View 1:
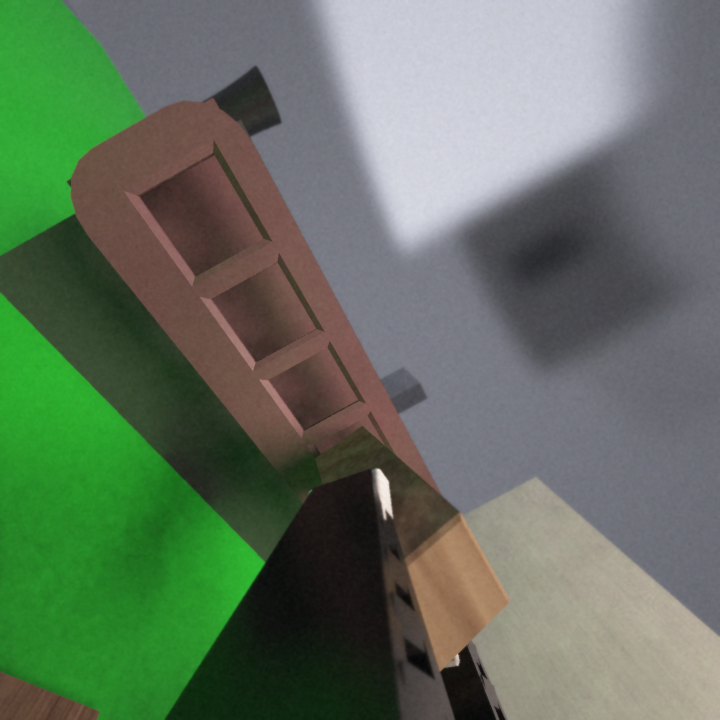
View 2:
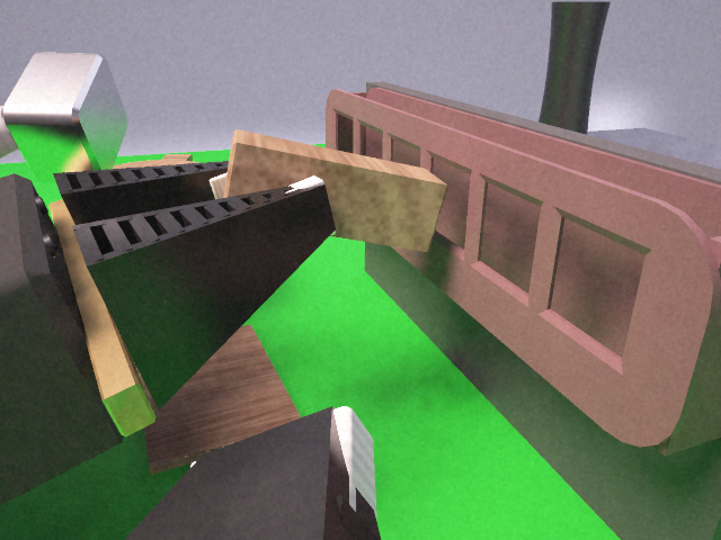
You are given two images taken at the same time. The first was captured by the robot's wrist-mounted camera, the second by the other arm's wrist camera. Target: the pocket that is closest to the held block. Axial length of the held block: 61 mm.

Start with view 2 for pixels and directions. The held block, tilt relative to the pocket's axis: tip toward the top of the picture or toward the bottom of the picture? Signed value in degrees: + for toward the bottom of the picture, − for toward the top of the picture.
16

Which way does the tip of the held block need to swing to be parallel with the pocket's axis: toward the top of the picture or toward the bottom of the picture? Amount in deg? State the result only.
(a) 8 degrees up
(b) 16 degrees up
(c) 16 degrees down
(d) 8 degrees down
b

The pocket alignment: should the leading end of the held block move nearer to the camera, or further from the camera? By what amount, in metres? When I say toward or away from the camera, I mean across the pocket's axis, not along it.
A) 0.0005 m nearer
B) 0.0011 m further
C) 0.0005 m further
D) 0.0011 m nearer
D

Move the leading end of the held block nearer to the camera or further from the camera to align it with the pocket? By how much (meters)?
0.0011 m nearer

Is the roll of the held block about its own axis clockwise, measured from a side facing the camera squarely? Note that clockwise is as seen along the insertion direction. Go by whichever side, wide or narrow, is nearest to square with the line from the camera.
yes

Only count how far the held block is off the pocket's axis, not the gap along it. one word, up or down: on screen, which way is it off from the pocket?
down

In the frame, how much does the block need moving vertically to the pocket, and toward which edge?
1.2 mm, toward the top edge

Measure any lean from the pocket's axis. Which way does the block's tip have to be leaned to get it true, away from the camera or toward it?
Away

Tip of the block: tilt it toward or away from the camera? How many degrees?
Away, 5°
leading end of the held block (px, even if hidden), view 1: [352, 463]
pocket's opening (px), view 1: [355, 454]
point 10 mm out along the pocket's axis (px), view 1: [358, 470]
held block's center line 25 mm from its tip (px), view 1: [373, 495]
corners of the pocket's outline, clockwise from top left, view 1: [313, 446], [368, 417], [393, 461], [343, 488]
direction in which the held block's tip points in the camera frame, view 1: [-0.27, -0.03, 0.96]
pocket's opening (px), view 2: [444, 203]
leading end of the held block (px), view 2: [428, 209]
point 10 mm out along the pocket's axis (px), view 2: [415, 206]
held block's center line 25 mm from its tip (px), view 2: [350, 194]
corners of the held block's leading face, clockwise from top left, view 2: [427, 171], [447, 187], [429, 249], [411, 228]
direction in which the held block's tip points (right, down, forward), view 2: [0.95, 0.15, 0.27]
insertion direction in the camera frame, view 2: [0.93, -0.14, 0.34]
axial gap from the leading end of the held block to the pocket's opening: 0.0052 m
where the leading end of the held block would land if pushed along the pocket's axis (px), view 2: [443, 207]
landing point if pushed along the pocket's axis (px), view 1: [351, 455]

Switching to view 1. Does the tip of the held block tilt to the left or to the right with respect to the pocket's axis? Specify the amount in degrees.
10 degrees left

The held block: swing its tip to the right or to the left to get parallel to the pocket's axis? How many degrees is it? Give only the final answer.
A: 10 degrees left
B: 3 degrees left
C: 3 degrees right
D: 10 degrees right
D
